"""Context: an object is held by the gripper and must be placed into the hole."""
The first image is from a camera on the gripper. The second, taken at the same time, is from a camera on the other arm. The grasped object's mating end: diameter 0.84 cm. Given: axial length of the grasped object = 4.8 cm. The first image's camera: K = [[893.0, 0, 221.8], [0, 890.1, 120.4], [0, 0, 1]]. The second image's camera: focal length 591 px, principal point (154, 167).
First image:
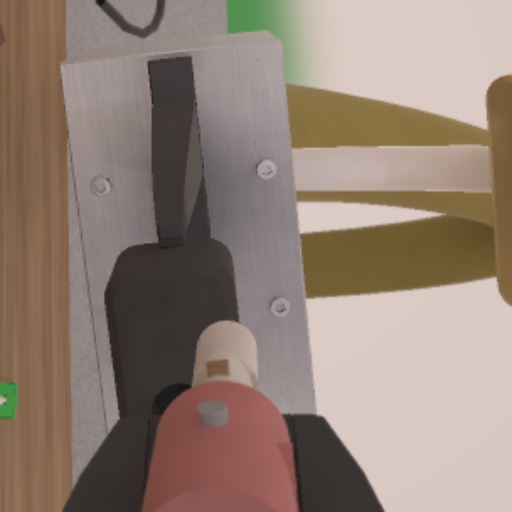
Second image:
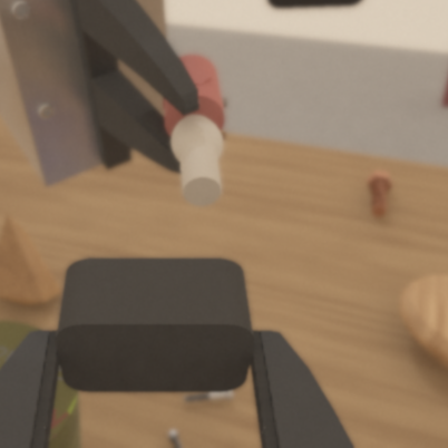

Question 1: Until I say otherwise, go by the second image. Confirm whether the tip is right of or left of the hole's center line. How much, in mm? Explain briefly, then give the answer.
Tip at (202, 192), hole at (115, 289)
Gap along the axis ≈ 18.0 mm
Pushed straight in, it lands at (208, 257)
Its miss has a component of 93.2 px right
Scale that way ≈ 5.24 px/mm
Offset = 93.2 / 5.24 = 17.8 mm
Final answer: right, 17.8 mm
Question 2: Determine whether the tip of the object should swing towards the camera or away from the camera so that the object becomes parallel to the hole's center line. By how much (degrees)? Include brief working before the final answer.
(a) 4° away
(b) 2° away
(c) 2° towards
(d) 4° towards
Tip at (202, 192)
20 mm back along its center line: (196, 136)
If it were straight, that would be at (196, 134)
The difference has a component of 2.1 px away from the camera
At about 3.41 px/mm, that's 2.1 / 3.41 = 0.6 mm
Its rear end leans asin(0.6 / 20) = 2° that way, so its tip points towards the camera
Final answer: b
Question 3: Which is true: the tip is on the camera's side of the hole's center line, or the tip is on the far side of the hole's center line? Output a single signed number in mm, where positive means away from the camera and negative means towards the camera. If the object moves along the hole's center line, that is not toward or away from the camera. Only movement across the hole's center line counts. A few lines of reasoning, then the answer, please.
The second image: tip at (202, 192), hole at (115, 289)
The first image: tip at (226, 348), hole at (180, 412)
Let g be the gap along the axis, d the offset away from the second image's camera, and s the offset to the right in the second image
s ≈ 17.8 mm
In the second image it looks 20.8 mm out along the axis: 0.78 g - 0.62 d + 0.06 s = 20.8
In the first image it looks 5.8 mm across the axis (right is positive): -0.98 d - 0.18 s = 5.8
Solving: g = 18.0 mm, d = -9.2 mm
Final answer: -9.2
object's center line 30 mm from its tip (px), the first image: (221, 459)
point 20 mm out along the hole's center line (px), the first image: (174, 478)
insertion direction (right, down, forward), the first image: [-0.01, -0.14, 0.99]
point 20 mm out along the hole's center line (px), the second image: (119, 216)
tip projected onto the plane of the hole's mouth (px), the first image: (225, 303)
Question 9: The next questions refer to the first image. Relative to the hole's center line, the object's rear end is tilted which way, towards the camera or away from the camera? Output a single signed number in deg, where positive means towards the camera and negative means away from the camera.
0
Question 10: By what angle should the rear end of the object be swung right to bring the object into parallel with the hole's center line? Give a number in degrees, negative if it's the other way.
2
